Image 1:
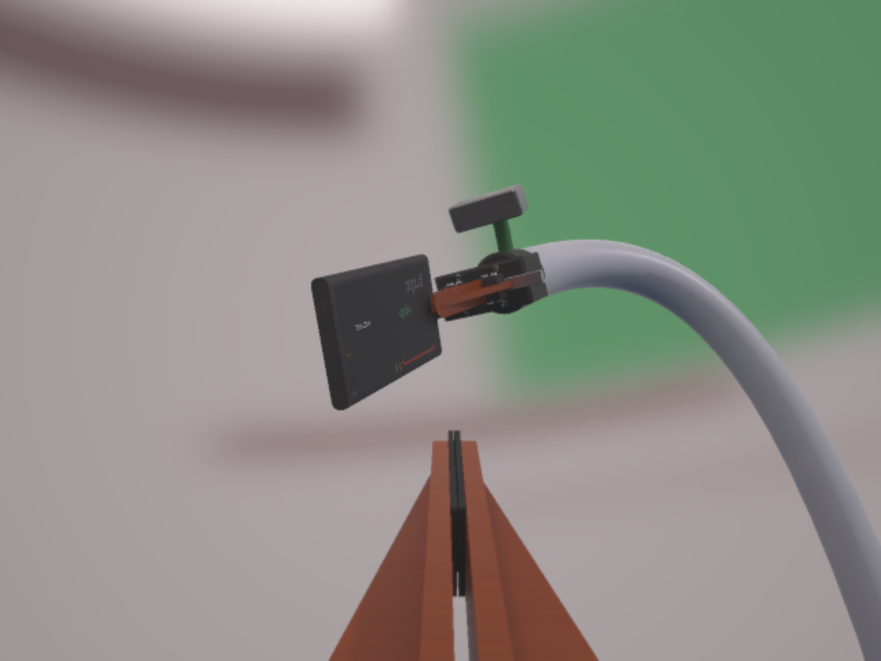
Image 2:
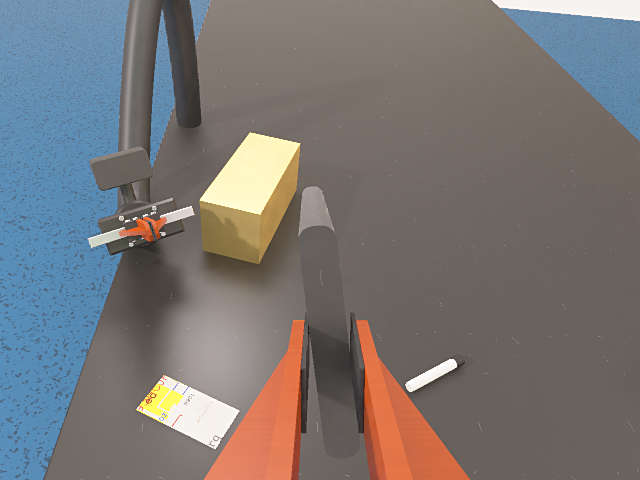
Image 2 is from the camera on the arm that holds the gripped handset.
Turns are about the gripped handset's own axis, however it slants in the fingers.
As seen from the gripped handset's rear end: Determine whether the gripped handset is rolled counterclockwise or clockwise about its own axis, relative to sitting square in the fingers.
Counterclockwise
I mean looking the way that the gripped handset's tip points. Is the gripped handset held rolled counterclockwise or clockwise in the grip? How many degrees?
7° counterclockwise
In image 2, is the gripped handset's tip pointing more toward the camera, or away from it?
Away
